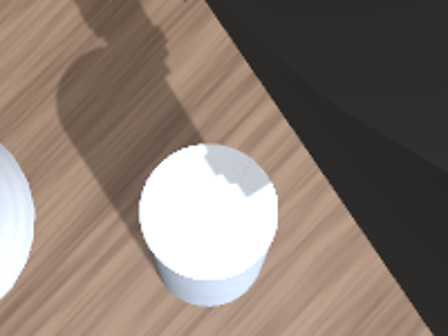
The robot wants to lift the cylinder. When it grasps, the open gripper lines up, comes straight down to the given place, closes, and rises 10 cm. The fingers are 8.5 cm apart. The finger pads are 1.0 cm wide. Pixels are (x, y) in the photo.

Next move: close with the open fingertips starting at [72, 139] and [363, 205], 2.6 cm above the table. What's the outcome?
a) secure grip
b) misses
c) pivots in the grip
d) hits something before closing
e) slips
e
